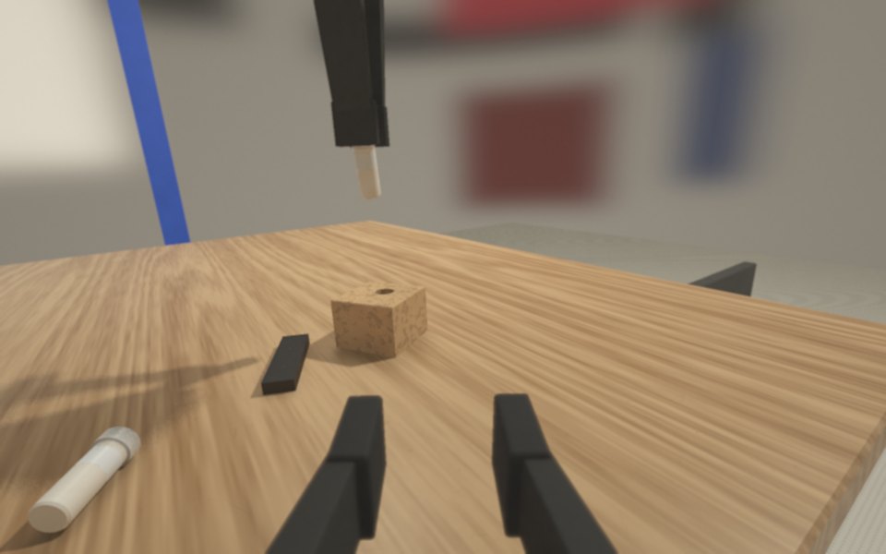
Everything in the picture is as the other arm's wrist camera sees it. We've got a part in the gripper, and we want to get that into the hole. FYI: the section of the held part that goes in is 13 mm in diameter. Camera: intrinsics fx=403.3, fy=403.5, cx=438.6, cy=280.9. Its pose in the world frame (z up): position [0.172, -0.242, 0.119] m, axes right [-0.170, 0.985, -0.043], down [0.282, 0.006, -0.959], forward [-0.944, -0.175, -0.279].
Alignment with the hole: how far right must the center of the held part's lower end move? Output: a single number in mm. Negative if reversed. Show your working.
Leading end at [371, 195], hole at [384, 291]
Gap along the axis ≈ 66.3 mm
Pushed straight in, it lands at [379, 291]
Its miss has a component of 4.8 px left
Scale that way ≈ 1.44 px/mm
Offset = 4.8 / 1.44 = 3.3 mm
=> 3.3
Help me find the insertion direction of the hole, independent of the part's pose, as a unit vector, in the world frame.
[0.00, 0.00, -1.00]
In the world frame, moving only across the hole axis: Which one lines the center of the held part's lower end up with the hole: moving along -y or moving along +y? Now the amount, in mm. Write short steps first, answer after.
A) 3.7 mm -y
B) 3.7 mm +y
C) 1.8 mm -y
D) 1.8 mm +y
Move right ≈ 3.4 mm, along [-0.33, 0.95, 0.00]
Move to the far side ≈ -1.3 mm, along [-0.95, -0.33, 0.00]
y: 3.4 × 0.95 + -1.3 × -0.33 = 3.7 mm
=> B
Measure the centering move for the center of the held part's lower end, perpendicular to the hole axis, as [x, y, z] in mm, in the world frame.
[0.1, 3.6, 0.0]
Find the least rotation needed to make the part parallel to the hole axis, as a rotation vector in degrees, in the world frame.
[4, -21, 0]
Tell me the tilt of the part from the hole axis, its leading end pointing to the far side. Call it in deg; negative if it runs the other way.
21
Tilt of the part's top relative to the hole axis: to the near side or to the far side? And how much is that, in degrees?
21° to the near side
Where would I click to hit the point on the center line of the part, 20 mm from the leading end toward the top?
[366, 165]
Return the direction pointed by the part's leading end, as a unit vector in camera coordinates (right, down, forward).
[0.04, 0.80, 0.60]
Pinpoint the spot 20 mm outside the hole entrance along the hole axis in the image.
[382, 263]
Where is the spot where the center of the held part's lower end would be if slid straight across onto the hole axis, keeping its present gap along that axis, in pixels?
[376, 195]
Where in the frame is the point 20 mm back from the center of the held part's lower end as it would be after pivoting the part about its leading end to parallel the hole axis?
[368, 163]
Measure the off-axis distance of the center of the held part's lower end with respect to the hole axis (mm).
3.6
